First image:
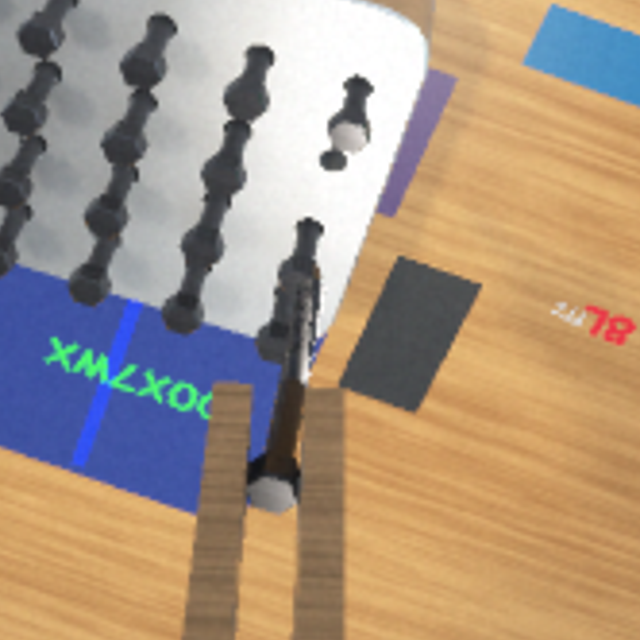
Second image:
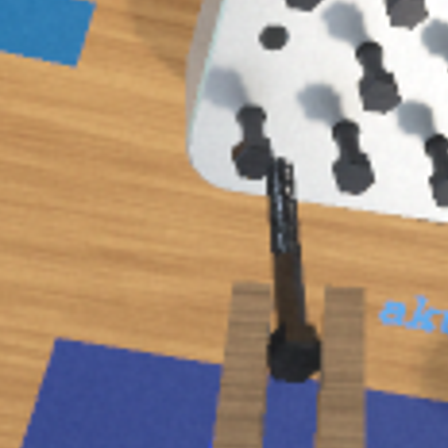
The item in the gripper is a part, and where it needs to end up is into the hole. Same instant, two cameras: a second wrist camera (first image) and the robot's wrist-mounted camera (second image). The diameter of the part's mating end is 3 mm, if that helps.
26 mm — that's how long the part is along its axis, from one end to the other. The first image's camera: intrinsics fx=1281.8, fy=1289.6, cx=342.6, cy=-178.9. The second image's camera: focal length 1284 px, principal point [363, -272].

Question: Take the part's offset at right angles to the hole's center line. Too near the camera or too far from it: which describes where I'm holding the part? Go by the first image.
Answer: Too near the camera.
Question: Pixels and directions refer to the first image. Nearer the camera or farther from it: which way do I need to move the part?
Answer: Farther from it.
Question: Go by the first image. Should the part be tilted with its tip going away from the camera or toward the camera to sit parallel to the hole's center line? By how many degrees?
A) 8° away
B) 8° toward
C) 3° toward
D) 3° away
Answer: C
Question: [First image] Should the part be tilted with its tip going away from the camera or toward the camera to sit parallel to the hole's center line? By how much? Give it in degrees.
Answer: 3° toward
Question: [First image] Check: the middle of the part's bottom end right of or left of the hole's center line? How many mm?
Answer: 0.5 mm right
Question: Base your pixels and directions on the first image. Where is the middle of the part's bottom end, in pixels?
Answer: [311, 287]
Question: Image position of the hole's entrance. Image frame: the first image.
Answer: [333, 160]
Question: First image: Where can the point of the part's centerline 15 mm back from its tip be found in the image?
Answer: [290, 396]
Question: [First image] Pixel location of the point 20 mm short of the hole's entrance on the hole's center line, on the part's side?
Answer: [308, 277]
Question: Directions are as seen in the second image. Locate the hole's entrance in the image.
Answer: [274, 37]
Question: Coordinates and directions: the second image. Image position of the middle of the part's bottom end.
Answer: [279, 168]
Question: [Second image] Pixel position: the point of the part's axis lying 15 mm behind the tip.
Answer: [287, 270]
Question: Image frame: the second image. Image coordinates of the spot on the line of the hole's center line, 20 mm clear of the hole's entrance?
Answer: [285, 134]
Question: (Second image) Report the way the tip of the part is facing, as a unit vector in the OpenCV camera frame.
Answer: [-0.11, -0.34, 0.93]
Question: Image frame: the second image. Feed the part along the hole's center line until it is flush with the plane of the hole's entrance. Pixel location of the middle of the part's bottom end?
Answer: [267, 51]
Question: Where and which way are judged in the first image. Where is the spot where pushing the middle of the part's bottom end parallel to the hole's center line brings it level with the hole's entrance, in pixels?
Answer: [339, 148]
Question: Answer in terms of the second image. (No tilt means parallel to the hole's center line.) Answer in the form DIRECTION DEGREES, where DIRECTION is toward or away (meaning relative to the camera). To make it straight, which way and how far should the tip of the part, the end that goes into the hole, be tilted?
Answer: away 2
